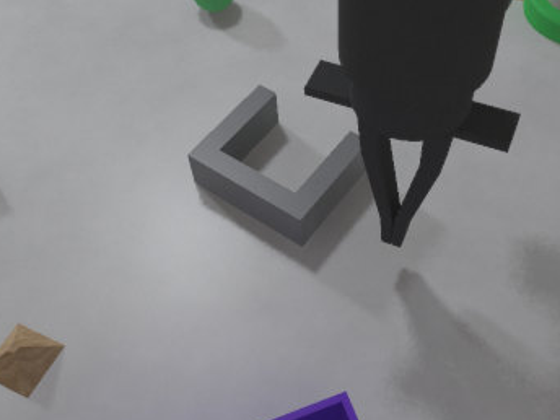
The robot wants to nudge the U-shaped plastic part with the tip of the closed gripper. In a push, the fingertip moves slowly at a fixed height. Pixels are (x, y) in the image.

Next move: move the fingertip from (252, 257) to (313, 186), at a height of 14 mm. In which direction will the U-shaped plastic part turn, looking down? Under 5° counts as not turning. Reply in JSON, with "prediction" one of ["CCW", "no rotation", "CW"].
{"prediction": "CCW"}
